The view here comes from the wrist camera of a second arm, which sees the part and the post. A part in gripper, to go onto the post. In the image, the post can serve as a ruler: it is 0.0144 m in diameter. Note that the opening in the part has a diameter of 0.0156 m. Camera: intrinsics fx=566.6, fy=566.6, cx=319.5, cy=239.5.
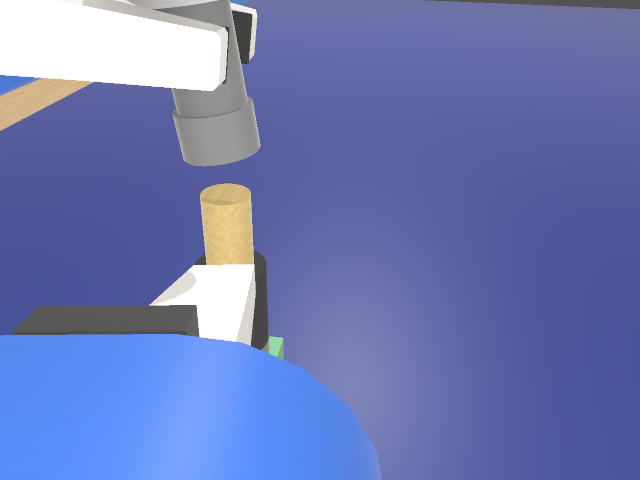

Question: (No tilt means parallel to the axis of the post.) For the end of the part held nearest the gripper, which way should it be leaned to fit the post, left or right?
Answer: right
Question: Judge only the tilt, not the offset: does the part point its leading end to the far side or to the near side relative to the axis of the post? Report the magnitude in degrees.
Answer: near side, 3.1°
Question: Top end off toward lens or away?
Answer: away
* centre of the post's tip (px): [225, 194]
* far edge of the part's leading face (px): [221, 140]
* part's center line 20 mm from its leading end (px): [206, 78]
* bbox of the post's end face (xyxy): [200, 183, 250, 205]
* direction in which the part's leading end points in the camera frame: [0.12, 0.87, 0.47]
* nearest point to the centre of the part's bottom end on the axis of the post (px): [222, 151]
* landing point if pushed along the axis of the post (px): [225, 194]
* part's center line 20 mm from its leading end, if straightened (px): [217, 78]
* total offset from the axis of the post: 0.2 mm
